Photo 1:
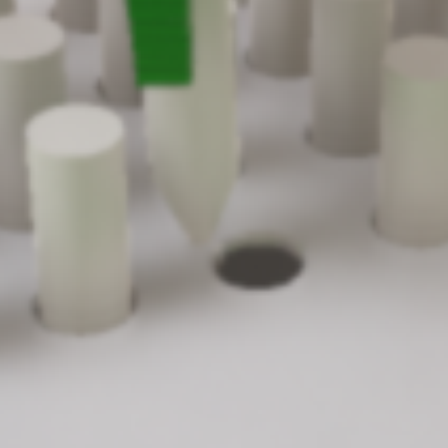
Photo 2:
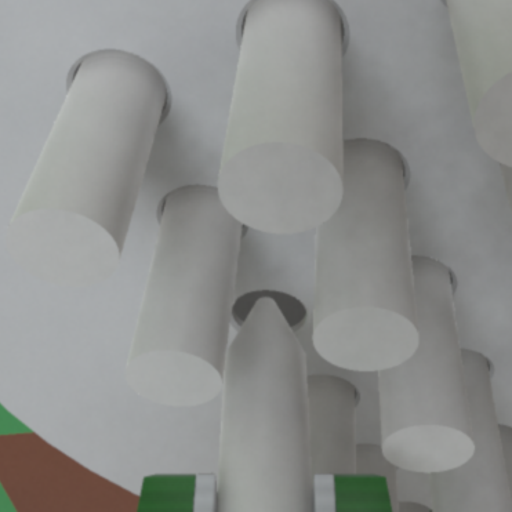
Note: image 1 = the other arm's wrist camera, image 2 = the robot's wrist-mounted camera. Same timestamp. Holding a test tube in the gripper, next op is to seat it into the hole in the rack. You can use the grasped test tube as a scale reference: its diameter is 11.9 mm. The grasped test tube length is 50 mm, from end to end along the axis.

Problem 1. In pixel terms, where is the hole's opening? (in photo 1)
[258, 259]

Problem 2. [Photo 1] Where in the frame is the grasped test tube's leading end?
[199, 239]

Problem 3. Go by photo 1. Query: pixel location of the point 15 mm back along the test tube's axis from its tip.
[193, 145]

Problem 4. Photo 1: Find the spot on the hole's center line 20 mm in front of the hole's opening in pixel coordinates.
[259, 139]

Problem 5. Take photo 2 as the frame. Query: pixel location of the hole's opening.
[269, 317]

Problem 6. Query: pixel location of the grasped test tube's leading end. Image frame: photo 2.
[265, 303]

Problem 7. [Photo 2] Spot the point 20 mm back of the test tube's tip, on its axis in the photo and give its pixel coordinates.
[265, 415]

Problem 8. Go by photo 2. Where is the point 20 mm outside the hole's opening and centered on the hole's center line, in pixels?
[260, 427]

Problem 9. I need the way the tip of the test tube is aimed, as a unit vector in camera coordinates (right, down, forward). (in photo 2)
[0.00, -0.60, 0.80]

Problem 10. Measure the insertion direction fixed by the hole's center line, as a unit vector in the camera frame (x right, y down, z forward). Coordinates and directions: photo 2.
[0.06, -0.64, 0.77]

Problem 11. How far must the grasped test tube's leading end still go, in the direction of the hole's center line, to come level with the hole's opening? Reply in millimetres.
3.6 mm

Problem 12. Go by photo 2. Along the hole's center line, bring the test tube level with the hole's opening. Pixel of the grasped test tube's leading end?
[267, 285]

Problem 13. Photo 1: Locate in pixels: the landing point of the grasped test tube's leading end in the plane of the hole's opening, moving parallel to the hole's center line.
[200, 260]

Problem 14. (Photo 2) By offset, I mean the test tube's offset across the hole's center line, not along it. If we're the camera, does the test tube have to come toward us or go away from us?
away from us

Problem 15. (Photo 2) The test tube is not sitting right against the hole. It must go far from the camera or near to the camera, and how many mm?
Far from the camera, by 8.0 mm.

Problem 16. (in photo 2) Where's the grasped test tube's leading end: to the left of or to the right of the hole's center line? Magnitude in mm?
0.7 mm left

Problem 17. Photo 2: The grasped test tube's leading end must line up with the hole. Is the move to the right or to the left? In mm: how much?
0.7 mm right

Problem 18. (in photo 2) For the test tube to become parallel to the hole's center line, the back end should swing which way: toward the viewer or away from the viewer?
away

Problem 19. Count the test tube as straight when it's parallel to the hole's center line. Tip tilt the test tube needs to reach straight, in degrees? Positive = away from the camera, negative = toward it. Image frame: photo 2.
-3.1°

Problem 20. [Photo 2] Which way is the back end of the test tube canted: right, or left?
It's canted right.

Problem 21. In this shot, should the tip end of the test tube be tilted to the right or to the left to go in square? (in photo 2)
It should be tilted to the right.
